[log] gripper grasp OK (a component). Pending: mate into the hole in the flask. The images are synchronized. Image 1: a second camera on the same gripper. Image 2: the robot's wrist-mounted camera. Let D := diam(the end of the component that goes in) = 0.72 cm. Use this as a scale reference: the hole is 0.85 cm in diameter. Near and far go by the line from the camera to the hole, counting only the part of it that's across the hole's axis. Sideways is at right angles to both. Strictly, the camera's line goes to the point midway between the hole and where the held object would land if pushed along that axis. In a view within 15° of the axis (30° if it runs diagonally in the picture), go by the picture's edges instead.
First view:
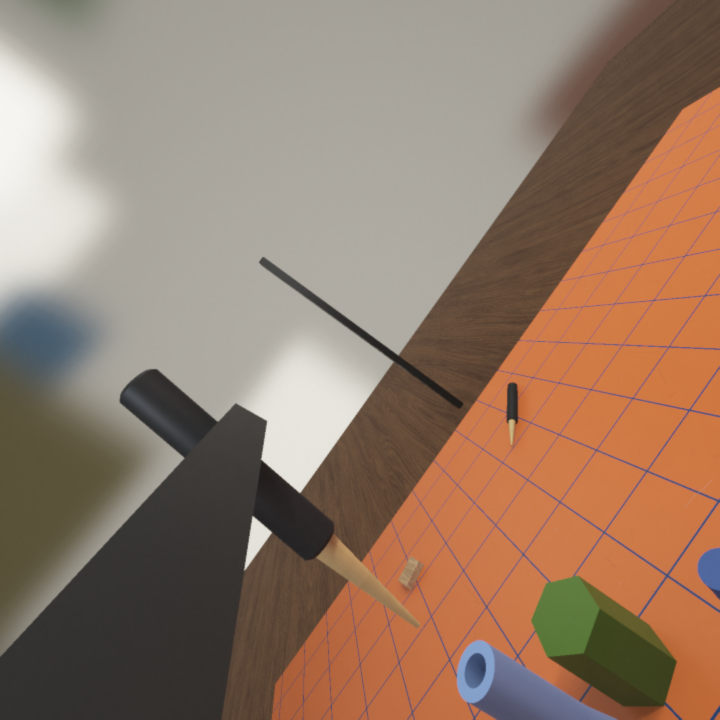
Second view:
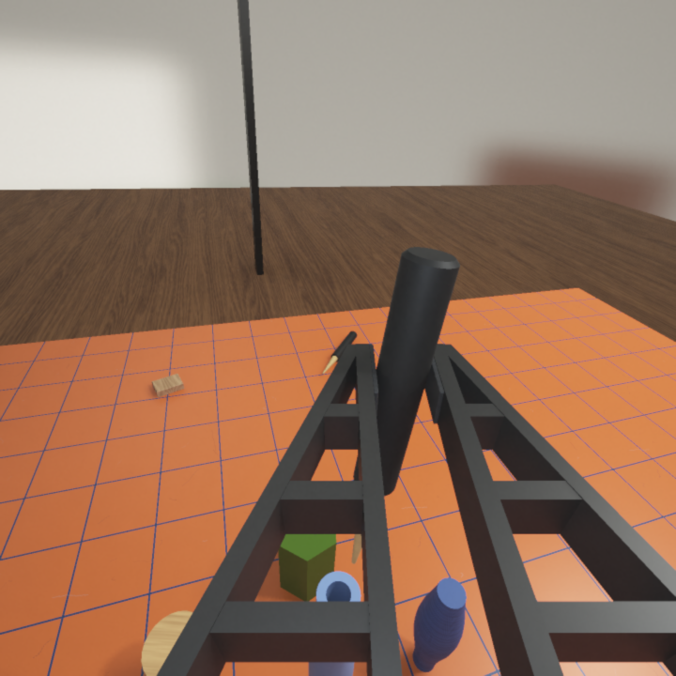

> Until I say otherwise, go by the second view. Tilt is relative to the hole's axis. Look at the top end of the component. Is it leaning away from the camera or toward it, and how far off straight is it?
Away from the camera, 6 degrees

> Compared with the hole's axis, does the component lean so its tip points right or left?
Left

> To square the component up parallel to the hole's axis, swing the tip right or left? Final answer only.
Right
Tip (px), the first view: (418, 625)
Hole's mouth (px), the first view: (475, 670)
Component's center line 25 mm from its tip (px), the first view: (347, 565)
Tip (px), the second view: (353, 561)
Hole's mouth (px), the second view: (338, 594)
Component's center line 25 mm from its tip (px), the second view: (368, 505)
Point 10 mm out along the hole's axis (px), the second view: (340, 579)
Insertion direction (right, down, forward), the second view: [-0.05, 0.84, 0.54]
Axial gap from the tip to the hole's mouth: 23 mm
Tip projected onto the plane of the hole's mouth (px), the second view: (348, 597)
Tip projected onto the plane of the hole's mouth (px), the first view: (484, 666)

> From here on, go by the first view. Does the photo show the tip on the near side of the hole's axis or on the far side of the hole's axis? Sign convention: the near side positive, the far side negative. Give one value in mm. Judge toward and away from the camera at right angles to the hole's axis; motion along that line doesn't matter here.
3

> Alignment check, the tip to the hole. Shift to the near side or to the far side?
Far side
